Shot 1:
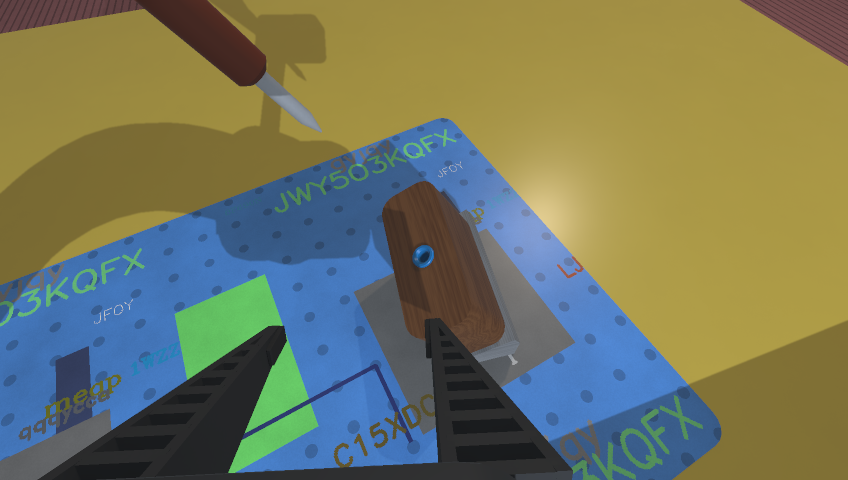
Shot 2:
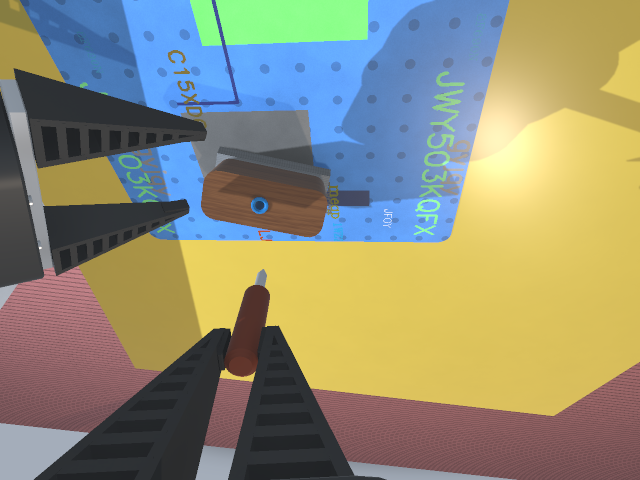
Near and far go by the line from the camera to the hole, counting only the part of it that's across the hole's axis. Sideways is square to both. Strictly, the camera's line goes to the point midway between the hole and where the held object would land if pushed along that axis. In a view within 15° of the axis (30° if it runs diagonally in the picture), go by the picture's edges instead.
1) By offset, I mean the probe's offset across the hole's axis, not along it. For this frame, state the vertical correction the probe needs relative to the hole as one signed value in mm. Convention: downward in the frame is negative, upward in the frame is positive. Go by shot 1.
-14.0 mm
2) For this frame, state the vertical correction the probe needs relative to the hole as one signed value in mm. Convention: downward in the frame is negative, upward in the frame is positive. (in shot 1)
-14.0 mm
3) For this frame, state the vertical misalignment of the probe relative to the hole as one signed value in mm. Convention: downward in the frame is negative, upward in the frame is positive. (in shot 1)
+14.0 mm
